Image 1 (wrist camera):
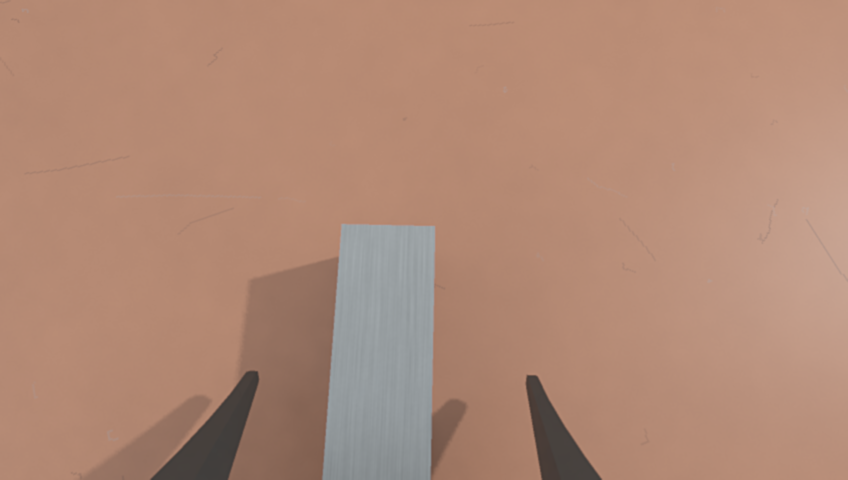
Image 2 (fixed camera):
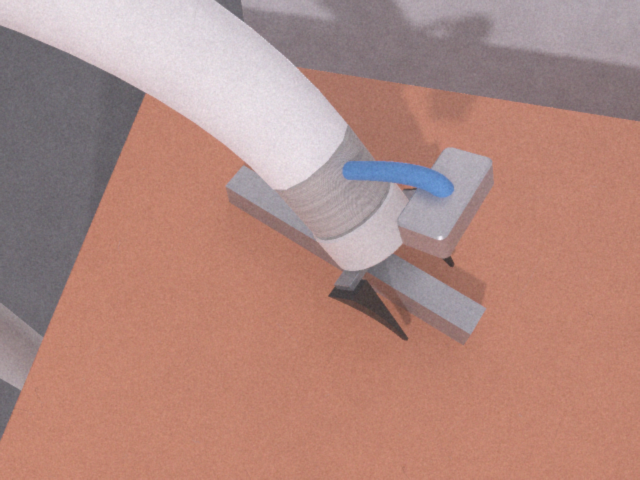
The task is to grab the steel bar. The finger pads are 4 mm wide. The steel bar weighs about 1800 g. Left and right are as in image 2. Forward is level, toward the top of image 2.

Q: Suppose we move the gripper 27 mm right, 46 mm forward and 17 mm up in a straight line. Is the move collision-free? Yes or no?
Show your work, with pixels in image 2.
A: Path of the gripper's tip: (430, 301) to (458, 247)
Height above the table: 18 mm to 35 mm
After 31 mm, a finger hits the steel bar at (424, 307).
Answer: No
